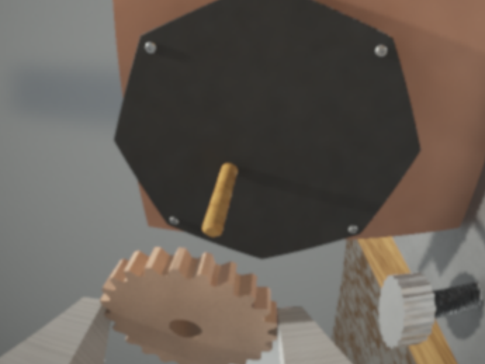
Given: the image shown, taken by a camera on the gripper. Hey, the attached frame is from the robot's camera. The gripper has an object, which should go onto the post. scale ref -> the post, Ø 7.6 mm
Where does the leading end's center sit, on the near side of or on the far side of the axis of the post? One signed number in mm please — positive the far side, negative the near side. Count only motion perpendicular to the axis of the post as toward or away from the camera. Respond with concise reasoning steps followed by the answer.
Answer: Leading end at [191, 308], post at [211, 232]
Gap along the axis ≈ 37.3 mm
Pushed straight on, it lands at [214, 226]
Its miss has a component of 6.1 px to the near side
Scale that way ≈ 1.75 px/mm
Offset = 6.1 / 1.75 = 3.5 mm
Final answer: -3.5
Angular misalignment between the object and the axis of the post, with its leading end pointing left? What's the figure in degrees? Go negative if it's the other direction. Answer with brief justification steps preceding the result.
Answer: Leading end at [191, 308]
10 mm back along its center line: [184, 333]
If it were straight, that would be at [183, 336]
The difference has a component of 0.4 px right
At about 3.76 px/mm, that's 0.4 / 3.76 = 0.1 mm
Its tail end leans asin(0.1 / 10) = 1° that way, so its leading end points left
Final answer: 1
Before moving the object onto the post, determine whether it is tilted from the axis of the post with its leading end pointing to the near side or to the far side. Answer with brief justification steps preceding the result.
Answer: If it were straight, the object would be seen about 61° from end-on
It's seen about 52° from end-on
Its tail end leans 61 - 52 = 9° to the near side, so its leading end points to the far side
Final answer: far side
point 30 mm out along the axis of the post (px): [193, 294]
